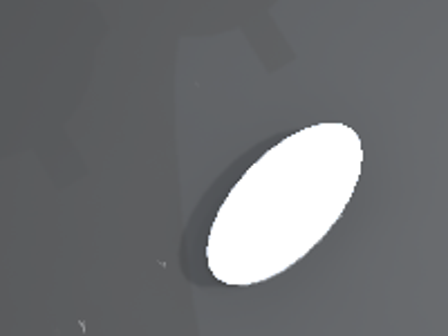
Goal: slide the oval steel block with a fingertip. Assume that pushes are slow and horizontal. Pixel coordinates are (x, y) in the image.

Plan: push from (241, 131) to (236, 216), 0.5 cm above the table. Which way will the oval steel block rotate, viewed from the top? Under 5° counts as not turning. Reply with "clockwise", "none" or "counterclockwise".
counterclockwise

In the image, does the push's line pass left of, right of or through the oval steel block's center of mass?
Left of it

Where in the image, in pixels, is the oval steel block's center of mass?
(285, 205)

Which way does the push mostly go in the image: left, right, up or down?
down
